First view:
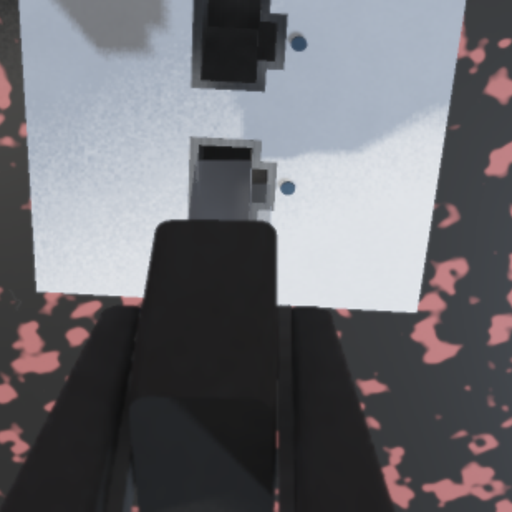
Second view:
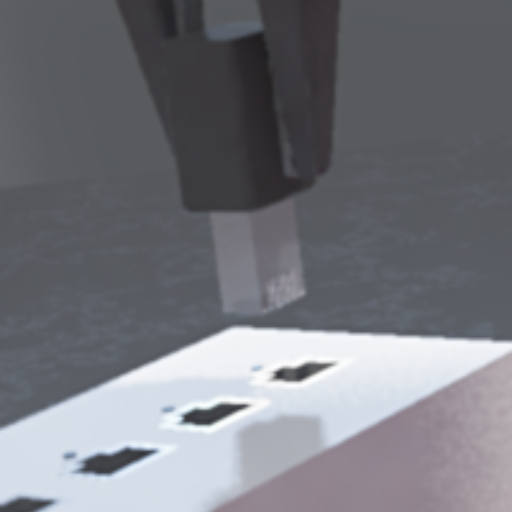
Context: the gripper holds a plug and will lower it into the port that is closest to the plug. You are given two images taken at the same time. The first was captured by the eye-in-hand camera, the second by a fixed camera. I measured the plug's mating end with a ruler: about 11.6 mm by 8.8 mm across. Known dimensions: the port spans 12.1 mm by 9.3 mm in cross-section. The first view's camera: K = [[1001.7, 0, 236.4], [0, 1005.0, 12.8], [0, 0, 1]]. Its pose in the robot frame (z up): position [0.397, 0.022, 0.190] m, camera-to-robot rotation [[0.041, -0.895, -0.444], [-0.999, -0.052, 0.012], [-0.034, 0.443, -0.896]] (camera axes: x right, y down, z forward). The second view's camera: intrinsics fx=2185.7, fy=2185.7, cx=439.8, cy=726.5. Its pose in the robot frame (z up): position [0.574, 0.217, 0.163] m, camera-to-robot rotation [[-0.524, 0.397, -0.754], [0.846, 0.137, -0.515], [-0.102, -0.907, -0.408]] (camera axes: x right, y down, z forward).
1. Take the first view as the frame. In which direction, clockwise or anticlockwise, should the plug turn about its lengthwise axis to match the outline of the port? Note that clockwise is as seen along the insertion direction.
Clockwise

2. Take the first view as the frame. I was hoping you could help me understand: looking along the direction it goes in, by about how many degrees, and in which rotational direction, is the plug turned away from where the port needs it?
4° counterclockwise

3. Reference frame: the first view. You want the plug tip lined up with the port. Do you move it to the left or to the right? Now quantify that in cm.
0.0 cm

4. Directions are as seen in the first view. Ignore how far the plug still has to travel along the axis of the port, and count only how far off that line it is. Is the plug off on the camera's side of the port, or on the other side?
the camera's side

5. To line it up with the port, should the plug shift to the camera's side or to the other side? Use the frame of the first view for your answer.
the other side

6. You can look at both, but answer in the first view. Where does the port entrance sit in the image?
(224, 184)

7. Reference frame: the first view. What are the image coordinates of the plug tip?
(225, 199)

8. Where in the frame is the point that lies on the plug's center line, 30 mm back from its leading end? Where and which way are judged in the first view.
(209, 396)

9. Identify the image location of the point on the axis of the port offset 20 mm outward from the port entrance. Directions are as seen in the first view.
(216, 287)

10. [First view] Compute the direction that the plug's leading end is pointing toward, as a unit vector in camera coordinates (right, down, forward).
[0.04, -0.44, 0.90]

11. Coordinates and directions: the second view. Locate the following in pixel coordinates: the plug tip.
(264, 303)

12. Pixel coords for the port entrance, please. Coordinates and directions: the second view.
(303, 372)

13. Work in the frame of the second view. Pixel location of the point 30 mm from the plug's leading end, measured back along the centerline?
(236, 91)

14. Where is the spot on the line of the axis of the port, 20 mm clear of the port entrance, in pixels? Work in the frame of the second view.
(285, 238)

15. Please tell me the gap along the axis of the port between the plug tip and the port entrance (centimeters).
1.2 cm

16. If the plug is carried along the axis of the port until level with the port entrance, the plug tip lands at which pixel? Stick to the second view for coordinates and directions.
(275, 384)

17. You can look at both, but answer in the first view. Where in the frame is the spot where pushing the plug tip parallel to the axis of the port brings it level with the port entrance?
(229, 143)
